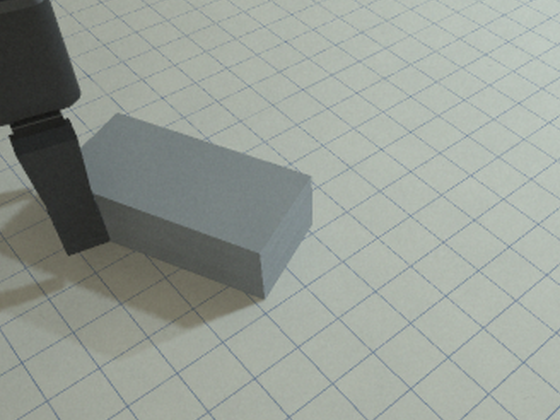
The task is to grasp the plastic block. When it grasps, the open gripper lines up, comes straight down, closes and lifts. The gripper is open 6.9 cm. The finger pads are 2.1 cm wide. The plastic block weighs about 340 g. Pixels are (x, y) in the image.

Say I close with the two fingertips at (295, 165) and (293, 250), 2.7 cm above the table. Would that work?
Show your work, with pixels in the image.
Way in: a finger hits the plastic block at (271, 234).
Answer: No
